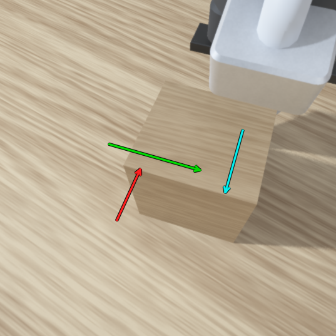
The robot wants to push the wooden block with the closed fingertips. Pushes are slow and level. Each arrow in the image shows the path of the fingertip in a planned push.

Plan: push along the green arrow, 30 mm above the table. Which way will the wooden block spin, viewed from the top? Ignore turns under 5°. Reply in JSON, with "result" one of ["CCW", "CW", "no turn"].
{"result": "no turn"}
